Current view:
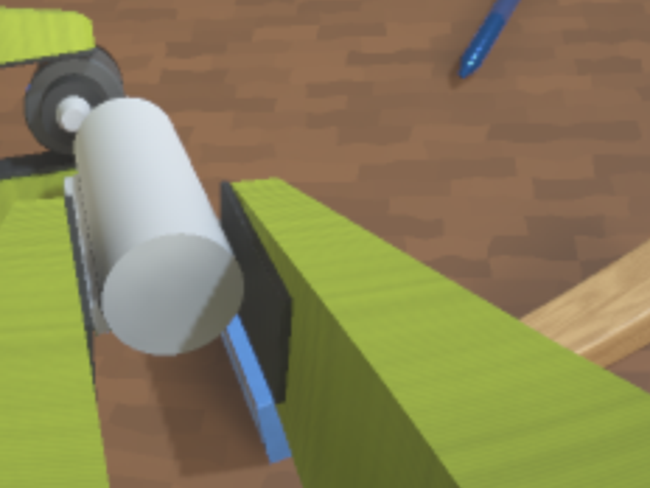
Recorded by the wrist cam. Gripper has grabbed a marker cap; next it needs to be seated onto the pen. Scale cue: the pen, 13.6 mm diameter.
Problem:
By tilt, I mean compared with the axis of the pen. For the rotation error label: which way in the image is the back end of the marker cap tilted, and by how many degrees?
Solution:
Right, 5°
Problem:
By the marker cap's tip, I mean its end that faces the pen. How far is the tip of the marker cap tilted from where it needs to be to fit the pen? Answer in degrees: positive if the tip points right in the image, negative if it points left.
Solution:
-5°
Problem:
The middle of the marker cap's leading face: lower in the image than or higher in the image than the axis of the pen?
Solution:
lower
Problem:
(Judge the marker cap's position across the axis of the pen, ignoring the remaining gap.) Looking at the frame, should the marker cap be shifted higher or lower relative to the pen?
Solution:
Higher
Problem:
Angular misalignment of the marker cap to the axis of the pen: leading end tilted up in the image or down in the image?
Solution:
up
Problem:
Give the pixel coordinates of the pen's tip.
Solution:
(73, 119)
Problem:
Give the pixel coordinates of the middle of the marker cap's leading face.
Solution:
(125, 145)
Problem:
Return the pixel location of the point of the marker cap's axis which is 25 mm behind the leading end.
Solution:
(144, 205)
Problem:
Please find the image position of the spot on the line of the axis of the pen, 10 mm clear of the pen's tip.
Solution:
(71, 130)
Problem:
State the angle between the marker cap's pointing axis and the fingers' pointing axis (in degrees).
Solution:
0
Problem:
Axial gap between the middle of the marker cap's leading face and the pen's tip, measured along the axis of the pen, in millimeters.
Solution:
Can't tell exactly when looking along the axis: roughly 0 to 15 mm. A look from the side would settle it.
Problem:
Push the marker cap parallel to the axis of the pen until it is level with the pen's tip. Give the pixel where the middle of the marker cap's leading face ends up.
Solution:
(124, 141)
